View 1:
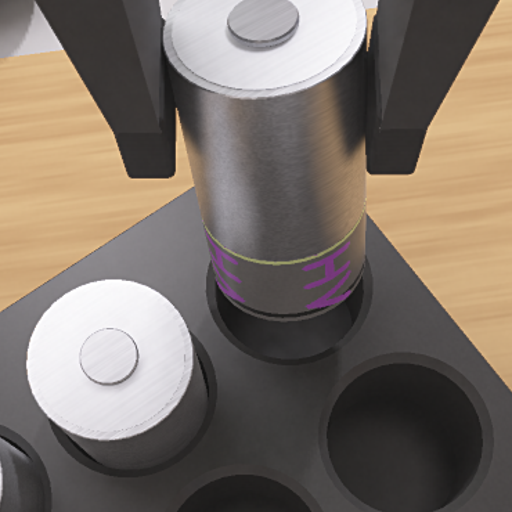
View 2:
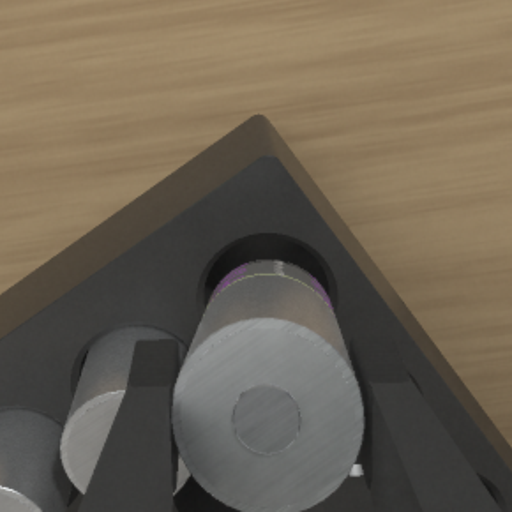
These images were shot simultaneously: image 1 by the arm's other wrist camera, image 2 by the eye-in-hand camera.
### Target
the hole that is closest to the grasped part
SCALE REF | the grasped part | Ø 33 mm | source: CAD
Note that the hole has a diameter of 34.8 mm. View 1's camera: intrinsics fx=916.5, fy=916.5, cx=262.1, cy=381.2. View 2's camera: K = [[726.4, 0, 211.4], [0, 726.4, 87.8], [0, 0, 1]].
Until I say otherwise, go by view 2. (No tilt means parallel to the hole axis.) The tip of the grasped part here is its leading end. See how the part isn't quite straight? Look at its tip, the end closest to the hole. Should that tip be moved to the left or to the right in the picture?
Left

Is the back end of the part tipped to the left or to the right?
left

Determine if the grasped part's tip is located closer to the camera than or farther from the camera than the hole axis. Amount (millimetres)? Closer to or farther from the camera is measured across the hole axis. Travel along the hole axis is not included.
Closer, 0.5 mm

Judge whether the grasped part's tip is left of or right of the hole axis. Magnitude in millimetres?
Left, 0.2 mm

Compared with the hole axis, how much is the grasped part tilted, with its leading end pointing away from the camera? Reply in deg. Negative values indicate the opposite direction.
15.8

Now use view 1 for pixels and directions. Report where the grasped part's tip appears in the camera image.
(288, 259)

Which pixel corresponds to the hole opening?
(289, 284)

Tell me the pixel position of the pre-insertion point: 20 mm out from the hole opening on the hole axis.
(290, 250)

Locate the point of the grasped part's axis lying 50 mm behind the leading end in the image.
(269, 78)

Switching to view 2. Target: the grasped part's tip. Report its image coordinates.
(269, 324)

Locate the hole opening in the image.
(267, 299)

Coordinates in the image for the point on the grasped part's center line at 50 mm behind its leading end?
(267, 394)

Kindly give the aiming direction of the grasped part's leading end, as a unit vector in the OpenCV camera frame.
[0.09, 0.07, 0.99]

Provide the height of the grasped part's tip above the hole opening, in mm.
14.2 mm

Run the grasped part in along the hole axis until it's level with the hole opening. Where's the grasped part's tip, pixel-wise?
(266, 298)

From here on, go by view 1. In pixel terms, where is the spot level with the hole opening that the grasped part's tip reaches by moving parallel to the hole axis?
(288, 282)
